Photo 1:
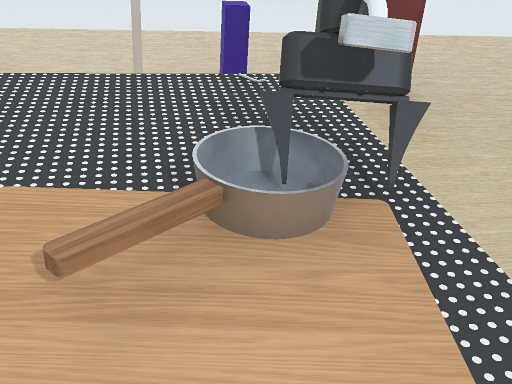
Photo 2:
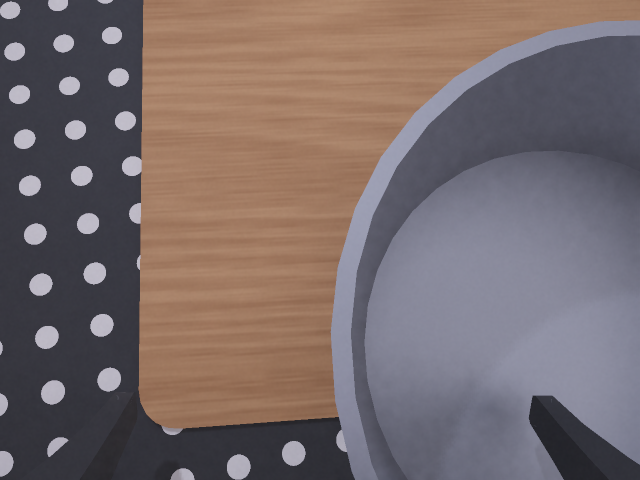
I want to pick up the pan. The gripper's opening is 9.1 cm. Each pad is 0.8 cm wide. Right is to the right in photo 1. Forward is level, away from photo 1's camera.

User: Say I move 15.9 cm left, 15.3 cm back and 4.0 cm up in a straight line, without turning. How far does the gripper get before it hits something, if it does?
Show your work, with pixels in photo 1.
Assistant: Path of the gripper's tip: (336, 188) to (120, 235)
Height above the table: 1.2 cm to 5.2 cm
After 6.3 cm, a finger hits the pan at (348, 166).
Answer: About 6.3 cm
